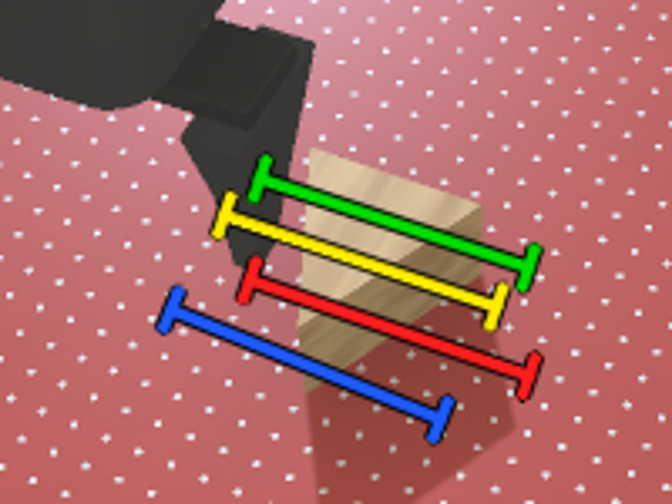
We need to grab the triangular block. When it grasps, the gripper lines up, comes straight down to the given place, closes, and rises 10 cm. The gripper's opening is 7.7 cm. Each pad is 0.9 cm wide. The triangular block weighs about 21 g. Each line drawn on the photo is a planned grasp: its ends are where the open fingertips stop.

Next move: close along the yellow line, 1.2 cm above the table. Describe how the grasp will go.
It's held firmly, and lifts cleanly.
